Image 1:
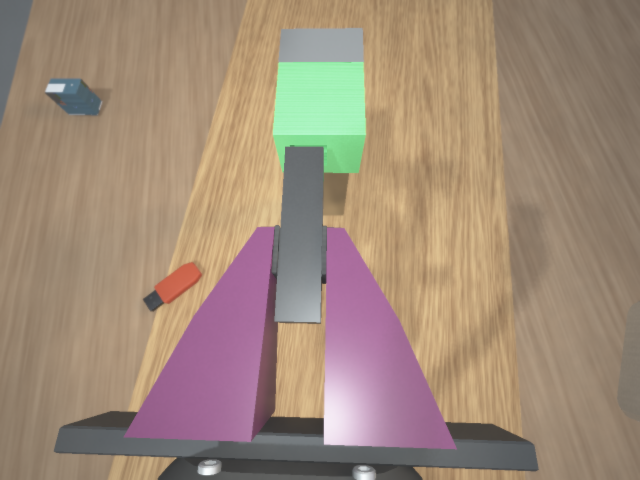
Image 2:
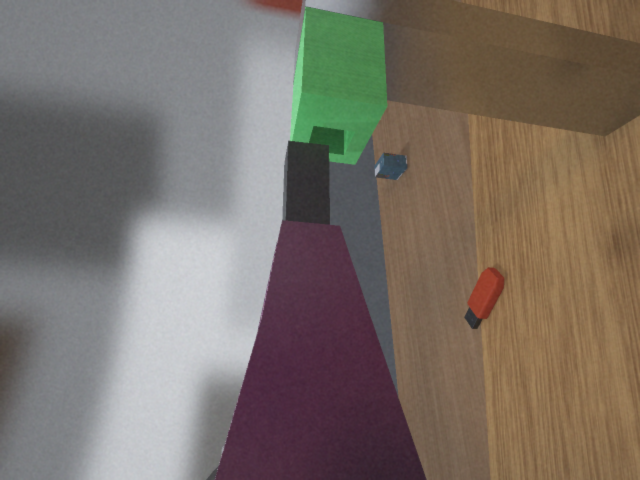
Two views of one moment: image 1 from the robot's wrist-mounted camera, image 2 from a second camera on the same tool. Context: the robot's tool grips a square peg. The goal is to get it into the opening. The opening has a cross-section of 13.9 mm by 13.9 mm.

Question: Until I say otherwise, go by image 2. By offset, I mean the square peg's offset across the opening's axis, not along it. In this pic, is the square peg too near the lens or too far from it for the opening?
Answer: Too near

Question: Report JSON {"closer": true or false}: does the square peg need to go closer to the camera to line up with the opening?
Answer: {"closer": false}

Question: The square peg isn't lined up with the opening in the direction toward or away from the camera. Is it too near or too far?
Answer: Too near

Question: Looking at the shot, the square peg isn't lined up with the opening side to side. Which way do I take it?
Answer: Right

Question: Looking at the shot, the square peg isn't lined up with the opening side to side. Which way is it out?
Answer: Left

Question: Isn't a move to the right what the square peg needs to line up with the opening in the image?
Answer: Yes
